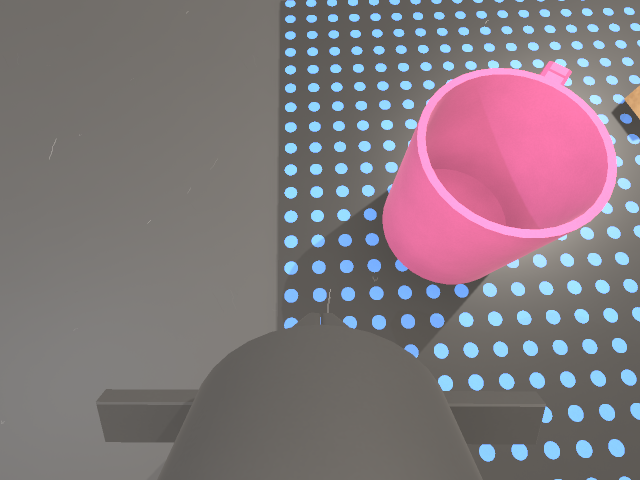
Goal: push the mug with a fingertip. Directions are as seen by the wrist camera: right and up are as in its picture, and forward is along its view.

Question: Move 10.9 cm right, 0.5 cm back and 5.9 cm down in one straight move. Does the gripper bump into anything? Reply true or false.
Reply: false

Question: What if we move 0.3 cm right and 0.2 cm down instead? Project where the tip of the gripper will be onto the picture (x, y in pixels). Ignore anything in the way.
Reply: [327, 325]

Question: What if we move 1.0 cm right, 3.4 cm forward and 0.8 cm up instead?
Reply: [338, 291]

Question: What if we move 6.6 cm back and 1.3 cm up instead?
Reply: [321, 330]

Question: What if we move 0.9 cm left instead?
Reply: [300, 321]

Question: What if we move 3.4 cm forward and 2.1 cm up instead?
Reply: [320, 268]

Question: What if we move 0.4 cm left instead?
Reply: [311, 321]

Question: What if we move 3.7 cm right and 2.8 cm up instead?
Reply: [405, 257]
